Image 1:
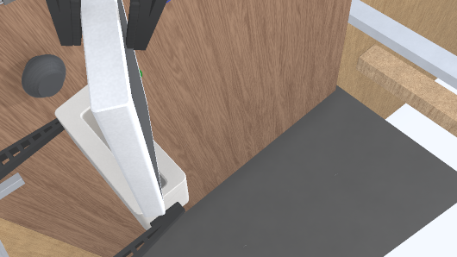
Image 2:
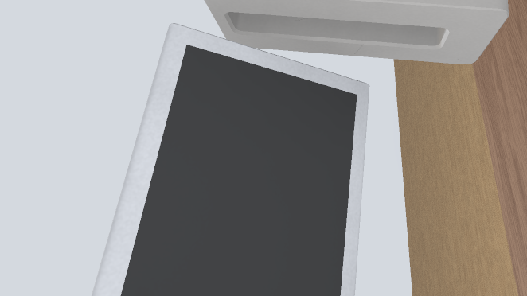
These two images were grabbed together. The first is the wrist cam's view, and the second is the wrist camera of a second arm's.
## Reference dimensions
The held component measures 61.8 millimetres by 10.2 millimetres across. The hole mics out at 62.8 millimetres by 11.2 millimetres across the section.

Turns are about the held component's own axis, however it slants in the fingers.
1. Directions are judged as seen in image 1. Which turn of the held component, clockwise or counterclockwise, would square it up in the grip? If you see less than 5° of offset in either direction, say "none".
clockwise
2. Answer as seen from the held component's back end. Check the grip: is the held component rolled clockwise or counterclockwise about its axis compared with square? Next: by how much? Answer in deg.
counterclockwise, 10°
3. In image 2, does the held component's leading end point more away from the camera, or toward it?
away
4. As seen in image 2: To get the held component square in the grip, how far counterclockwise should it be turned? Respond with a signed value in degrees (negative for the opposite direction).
-10
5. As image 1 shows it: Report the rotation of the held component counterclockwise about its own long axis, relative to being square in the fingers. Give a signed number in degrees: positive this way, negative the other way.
10
